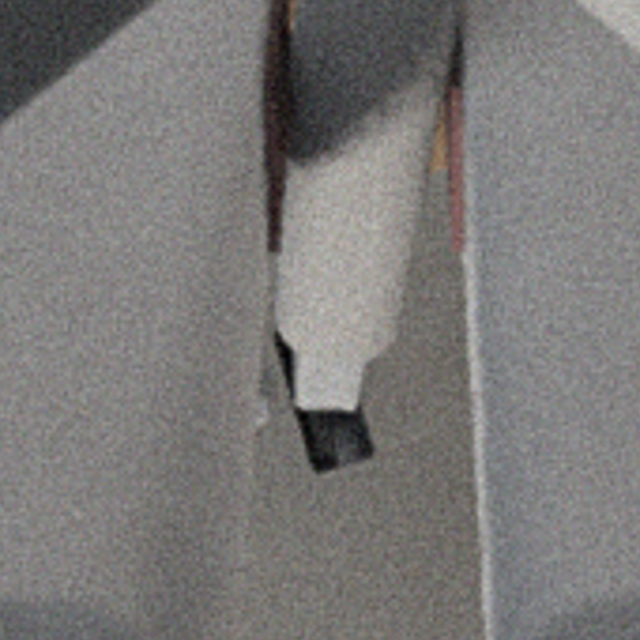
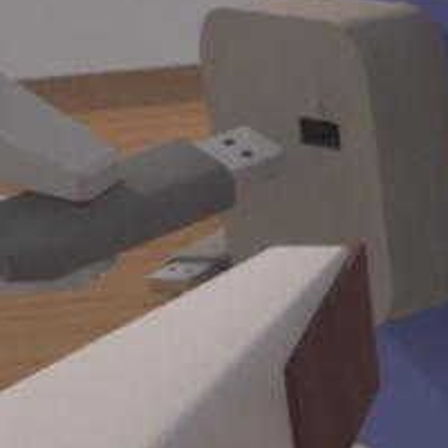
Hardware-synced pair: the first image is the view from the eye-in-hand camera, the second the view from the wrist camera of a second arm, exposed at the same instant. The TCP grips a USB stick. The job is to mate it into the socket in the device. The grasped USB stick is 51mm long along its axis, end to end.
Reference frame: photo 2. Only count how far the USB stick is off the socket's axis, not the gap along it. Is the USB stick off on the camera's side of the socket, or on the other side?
the other side
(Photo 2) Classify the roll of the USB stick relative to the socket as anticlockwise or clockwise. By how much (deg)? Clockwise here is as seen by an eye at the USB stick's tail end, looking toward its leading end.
Clockwise, 17°
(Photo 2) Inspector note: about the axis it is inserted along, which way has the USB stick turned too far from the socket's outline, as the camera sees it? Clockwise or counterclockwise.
clockwise
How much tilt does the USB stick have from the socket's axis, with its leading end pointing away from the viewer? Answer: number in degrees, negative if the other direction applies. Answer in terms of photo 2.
-1
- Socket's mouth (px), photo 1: (322, 392)
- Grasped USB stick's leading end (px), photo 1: (326, 335)
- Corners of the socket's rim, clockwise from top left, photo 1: (271, 331), (332, 314), (377, 457), (313, 475)
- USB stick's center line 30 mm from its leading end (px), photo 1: (359, 91)
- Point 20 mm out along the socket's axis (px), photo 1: (313, 262)
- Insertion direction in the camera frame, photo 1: [0.03, 0.67, 0.74]
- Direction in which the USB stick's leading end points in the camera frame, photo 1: [-0.07, 0.69, 0.72]
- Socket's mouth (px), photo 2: (319, 133)
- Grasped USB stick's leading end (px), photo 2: (267, 148)
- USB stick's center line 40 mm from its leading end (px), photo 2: (51, 230)
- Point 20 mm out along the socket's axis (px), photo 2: (218, 159)
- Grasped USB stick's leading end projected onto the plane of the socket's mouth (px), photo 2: (318, 135)
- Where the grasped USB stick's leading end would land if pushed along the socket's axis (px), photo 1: (331, 398)
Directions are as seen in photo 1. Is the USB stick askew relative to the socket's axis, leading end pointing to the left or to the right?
Left
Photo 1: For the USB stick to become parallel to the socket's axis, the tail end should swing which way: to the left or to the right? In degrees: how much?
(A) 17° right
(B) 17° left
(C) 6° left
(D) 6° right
C
